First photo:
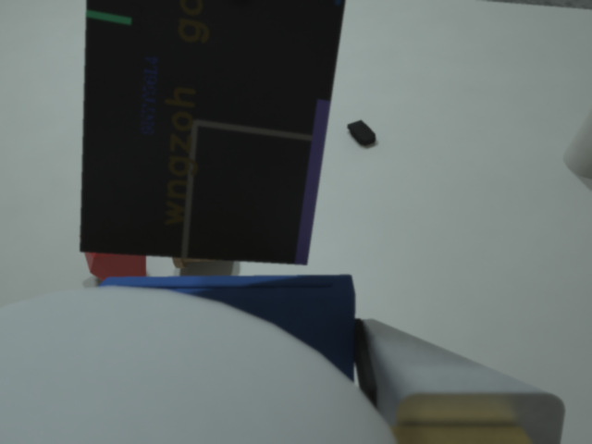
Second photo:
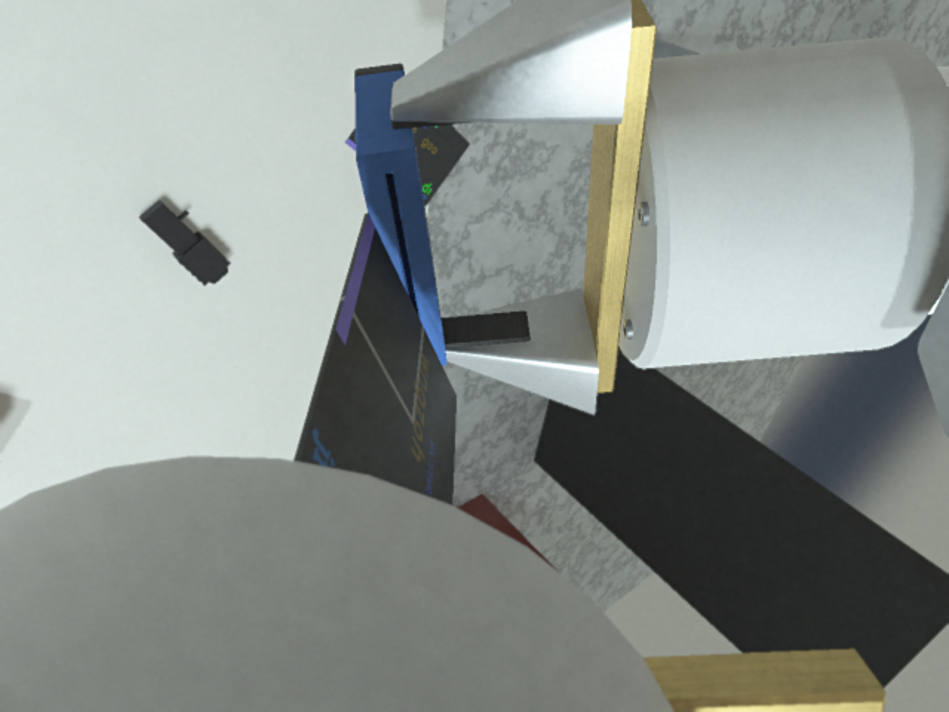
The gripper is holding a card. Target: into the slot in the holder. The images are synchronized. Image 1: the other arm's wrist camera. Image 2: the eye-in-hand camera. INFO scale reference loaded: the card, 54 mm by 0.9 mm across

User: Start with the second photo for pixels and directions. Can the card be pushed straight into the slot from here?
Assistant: No. Swing the card's rear end 7° right and 9° away from the camera, pivoting on its tip. Turn it 14° clockwise, as seen from its rear end. Move the card 1 mm left and 5 mm towards the camera. Then push it straight in.

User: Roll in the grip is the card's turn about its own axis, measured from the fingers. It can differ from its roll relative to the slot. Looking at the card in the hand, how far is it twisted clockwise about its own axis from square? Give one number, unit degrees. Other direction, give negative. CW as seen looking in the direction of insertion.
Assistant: -14
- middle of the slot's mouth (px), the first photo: (223, 286)
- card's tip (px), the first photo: (200, 258)
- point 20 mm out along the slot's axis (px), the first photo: (216, 209)
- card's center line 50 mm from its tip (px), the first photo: (219, 42)
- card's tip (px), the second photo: (415, 313)
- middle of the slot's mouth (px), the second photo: (408, 276)
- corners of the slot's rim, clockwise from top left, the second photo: (385, 178), (393, 177), (425, 352), (420, 353)
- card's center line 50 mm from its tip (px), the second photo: (394, 478)
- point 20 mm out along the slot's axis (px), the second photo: (413, 336)
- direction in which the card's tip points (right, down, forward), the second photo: [0.00, -0.62, 0.78]
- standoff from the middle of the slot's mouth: 8 mm
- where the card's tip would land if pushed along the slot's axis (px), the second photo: (413, 291)
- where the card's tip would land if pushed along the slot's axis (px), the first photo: (203, 287)
